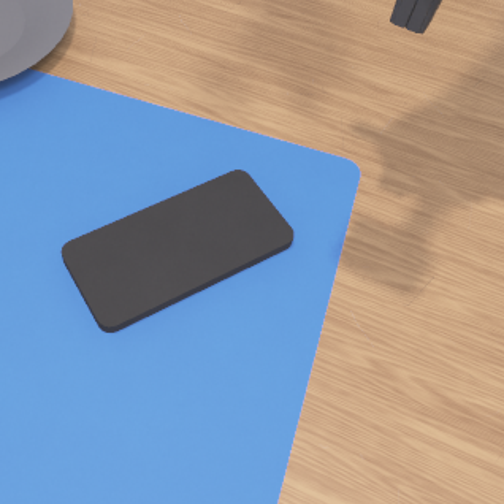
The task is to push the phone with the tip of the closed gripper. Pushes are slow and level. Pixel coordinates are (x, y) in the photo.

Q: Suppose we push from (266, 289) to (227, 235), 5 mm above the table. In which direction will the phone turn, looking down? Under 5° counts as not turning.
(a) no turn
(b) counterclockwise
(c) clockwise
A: b
